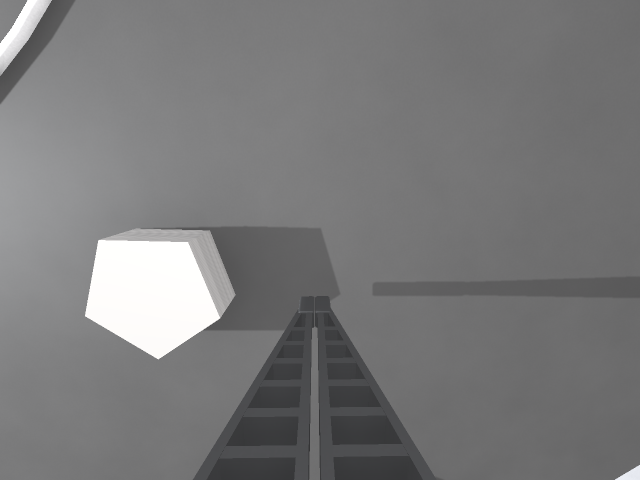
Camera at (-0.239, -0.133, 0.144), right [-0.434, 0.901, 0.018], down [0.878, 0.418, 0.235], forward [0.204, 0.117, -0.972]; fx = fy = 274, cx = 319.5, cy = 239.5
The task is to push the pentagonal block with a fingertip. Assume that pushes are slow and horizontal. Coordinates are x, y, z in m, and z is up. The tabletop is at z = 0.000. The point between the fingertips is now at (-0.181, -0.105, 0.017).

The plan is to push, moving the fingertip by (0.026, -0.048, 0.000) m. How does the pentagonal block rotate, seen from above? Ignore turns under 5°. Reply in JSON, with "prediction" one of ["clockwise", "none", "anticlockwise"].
{"prediction": "clockwise"}

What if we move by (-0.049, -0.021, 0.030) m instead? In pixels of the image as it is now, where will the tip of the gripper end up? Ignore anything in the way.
(321, 202)

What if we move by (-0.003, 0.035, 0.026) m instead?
(392, 358)

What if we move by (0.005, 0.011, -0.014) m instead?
(327, 306)
